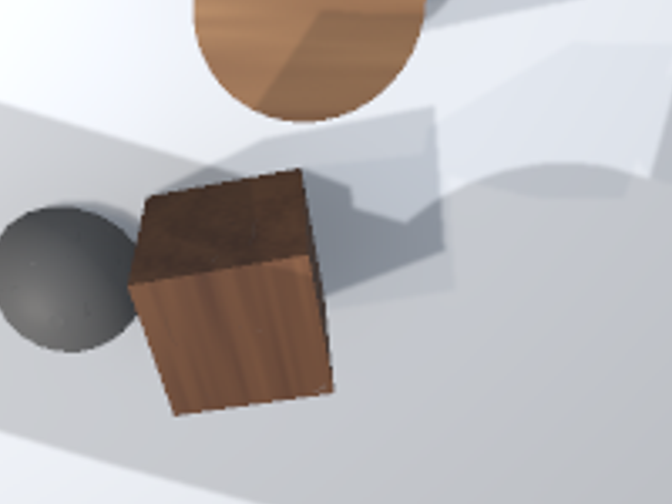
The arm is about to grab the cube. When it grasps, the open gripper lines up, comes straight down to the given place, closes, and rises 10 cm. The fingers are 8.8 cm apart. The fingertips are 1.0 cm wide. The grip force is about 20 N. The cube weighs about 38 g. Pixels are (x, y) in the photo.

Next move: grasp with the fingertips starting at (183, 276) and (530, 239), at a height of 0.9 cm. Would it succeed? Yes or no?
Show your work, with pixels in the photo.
Way in: a finger hits the cube at (174, 365).
Answer: No
